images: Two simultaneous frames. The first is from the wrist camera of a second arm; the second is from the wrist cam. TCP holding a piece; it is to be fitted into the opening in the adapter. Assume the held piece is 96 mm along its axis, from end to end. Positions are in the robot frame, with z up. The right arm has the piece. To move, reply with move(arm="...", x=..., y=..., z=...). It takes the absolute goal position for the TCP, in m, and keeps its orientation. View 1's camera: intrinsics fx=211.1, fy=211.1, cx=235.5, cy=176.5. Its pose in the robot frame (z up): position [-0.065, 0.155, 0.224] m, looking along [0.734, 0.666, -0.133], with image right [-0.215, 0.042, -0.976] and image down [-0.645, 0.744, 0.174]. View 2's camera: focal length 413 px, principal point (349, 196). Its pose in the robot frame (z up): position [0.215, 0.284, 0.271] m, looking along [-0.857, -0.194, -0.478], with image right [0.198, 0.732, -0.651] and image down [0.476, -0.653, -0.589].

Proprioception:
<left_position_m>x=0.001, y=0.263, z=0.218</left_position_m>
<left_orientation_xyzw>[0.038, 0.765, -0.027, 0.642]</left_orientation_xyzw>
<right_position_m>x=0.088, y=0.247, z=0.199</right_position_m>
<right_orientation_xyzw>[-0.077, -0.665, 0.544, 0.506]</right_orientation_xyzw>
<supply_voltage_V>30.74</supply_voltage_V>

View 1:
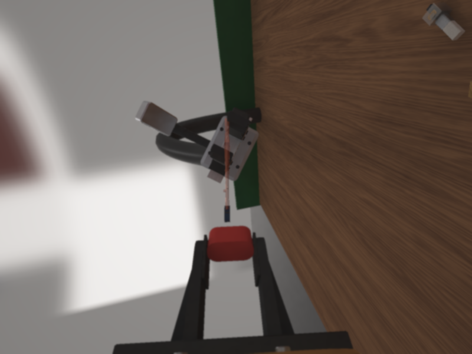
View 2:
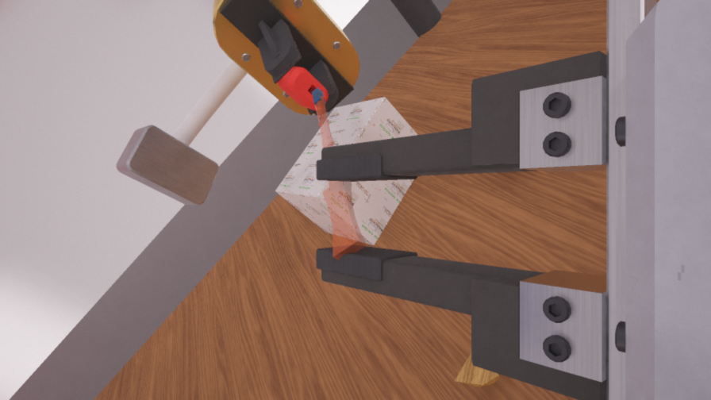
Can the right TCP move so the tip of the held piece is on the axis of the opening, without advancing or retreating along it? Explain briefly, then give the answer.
Now at x=0.088, y=0.247, z=0.199
Move by x=-0.001, y=0.002, z=-0.003
x: 0.088 - 0.001 = 0.087
y: 0.247 + 0.002 = 0.249
z: 0.199 - 0.003 = 0.196
=> move(arm="right", x=0.087, y=0.249, z=0.196)

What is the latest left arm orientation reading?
[0.038, 0.765, -0.027, 0.642]

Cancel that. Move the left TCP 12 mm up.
move(arm="left", x=0.001, y=0.263, z=0.230)
